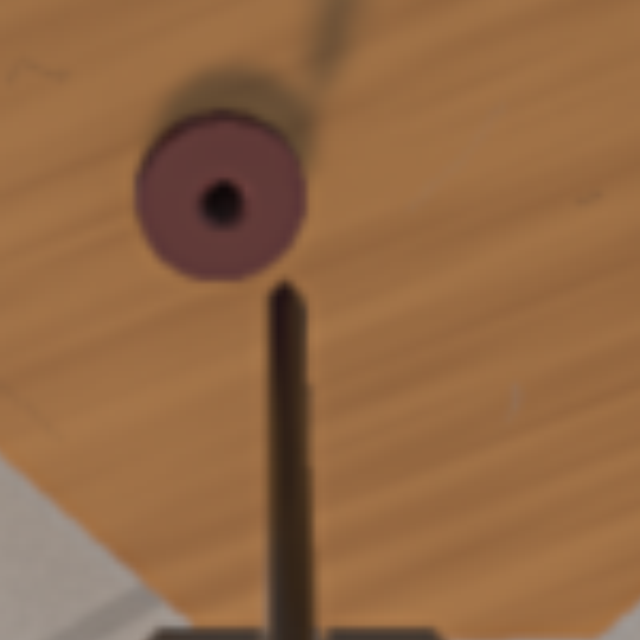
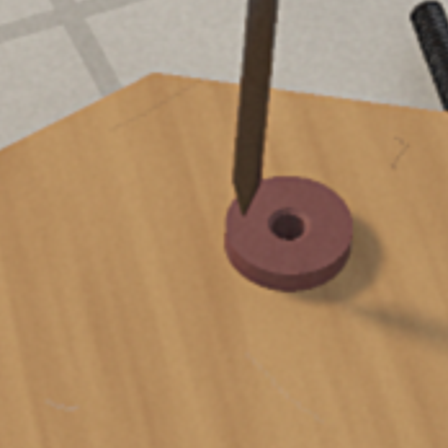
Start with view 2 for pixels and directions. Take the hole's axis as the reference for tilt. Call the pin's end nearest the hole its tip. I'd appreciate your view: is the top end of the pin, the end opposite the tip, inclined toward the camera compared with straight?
No
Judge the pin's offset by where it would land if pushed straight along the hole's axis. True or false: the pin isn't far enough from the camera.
True
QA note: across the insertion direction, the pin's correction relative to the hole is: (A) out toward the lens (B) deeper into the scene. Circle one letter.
B
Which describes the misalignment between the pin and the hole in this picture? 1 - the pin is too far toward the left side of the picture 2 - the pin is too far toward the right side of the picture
1
